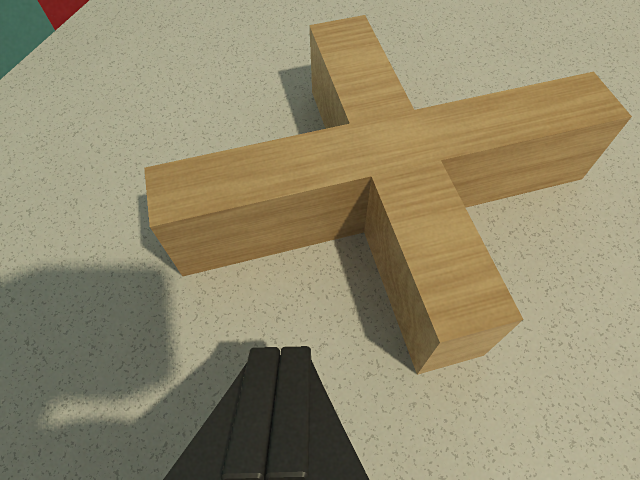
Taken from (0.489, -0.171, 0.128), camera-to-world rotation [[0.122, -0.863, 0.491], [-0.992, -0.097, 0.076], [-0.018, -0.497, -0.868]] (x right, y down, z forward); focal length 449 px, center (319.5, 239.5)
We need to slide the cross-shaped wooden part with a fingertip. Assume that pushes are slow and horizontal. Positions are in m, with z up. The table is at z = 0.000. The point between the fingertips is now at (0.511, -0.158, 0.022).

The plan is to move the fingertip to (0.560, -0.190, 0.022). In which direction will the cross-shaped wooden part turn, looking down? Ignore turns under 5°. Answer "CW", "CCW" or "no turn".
CCW

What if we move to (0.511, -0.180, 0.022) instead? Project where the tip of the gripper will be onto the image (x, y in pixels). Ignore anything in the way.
(378, 394)

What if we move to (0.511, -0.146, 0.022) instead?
(232, 376)

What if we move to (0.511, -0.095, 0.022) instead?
(28, 351)
